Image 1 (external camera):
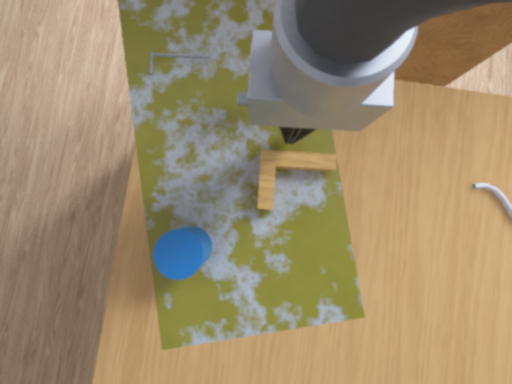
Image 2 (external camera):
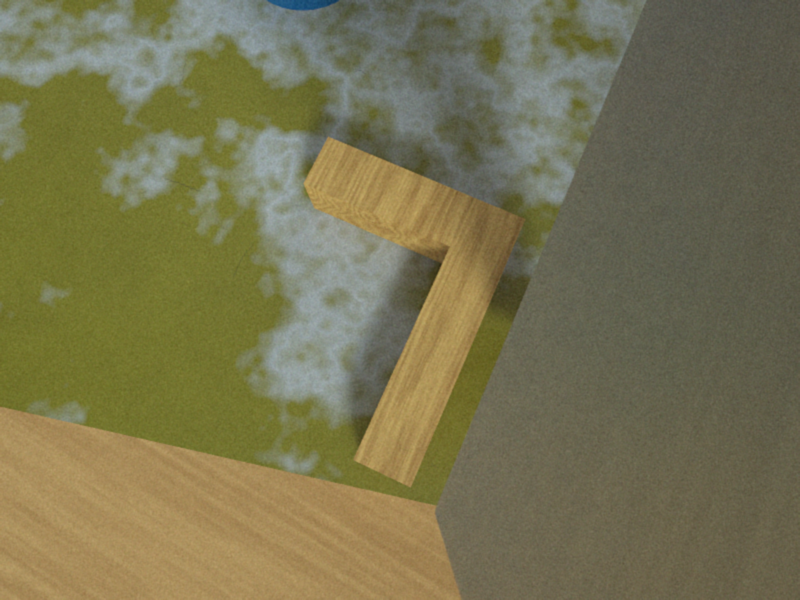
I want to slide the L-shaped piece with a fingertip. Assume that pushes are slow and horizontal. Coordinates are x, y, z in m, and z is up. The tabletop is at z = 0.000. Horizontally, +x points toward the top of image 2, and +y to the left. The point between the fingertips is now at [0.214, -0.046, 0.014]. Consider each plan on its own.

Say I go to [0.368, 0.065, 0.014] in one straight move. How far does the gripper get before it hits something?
About 0.013 m

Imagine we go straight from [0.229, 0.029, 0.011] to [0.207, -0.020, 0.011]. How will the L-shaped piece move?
It slides, and turns counterclockwise by about 20° (seen from above).

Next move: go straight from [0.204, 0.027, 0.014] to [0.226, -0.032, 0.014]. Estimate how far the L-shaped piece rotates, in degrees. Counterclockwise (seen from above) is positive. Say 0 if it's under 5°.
35
